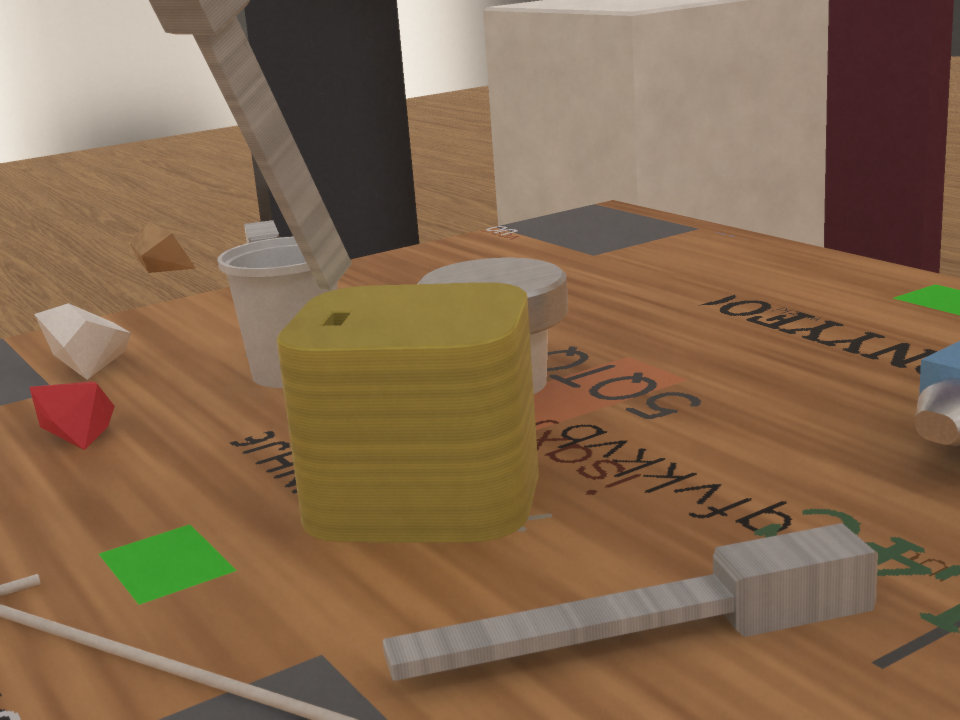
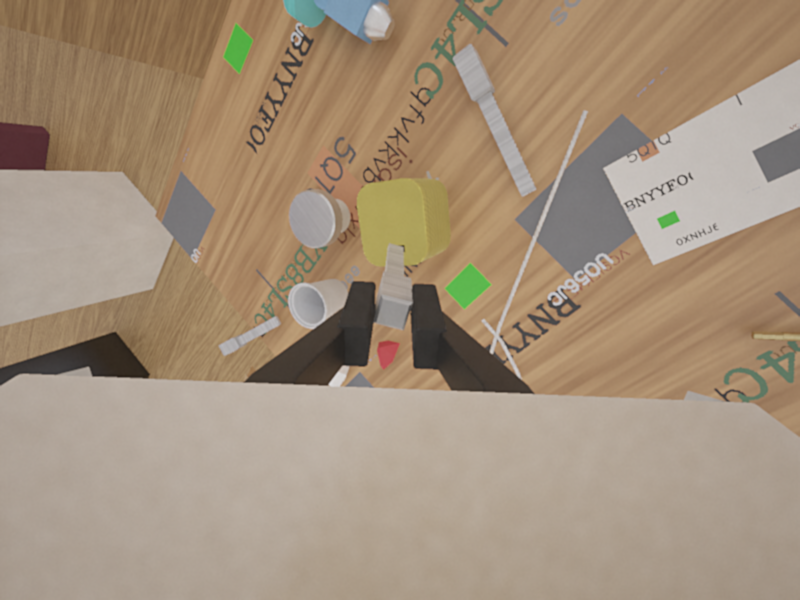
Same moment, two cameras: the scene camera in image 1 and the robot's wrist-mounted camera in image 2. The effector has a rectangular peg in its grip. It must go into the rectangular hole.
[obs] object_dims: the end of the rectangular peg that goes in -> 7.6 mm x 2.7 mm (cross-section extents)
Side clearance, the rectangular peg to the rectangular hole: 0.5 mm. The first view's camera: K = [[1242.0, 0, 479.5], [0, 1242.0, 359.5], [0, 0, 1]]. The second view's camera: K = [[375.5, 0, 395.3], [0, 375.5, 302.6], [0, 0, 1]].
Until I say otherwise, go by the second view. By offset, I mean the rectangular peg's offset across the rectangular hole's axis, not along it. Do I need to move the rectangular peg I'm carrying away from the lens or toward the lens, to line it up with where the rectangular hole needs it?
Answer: I need to move it away from the lens.
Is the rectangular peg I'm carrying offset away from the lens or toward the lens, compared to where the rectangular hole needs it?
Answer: It's offset toward the lens.
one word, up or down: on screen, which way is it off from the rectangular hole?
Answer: up
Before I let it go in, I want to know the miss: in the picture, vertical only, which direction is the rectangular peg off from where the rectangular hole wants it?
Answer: Up
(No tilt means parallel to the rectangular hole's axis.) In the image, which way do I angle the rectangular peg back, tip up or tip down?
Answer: Tip down
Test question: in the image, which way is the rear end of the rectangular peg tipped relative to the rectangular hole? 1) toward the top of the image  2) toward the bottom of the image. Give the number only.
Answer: 2
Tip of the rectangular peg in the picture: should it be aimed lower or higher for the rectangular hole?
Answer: lower
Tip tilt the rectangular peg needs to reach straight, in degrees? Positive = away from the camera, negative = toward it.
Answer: -22°
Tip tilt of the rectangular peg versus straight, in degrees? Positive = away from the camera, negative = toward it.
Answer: +22°
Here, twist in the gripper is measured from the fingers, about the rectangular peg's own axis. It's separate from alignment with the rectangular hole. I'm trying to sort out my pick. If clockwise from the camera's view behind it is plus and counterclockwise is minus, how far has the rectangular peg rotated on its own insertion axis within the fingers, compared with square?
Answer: 13°
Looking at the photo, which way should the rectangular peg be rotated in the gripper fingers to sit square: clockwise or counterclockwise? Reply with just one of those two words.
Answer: counterclockwise
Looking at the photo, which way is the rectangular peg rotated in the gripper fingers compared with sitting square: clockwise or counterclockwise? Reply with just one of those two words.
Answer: clockwise
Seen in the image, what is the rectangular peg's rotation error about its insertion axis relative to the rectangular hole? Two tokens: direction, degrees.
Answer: clockwise 24
